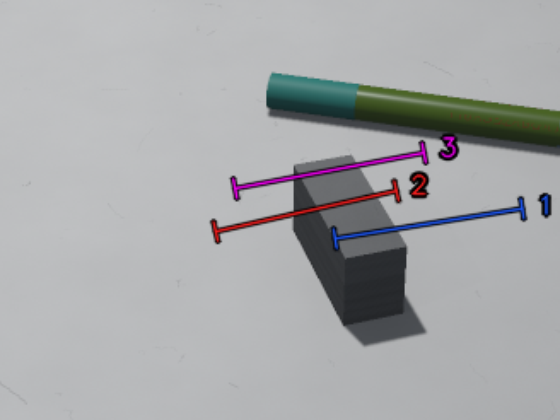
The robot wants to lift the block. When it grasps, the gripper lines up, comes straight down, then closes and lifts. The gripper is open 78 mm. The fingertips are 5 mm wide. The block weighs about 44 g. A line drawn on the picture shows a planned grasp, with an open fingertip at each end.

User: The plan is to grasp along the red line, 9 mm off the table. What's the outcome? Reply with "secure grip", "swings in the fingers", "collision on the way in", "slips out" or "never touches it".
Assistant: secure grip
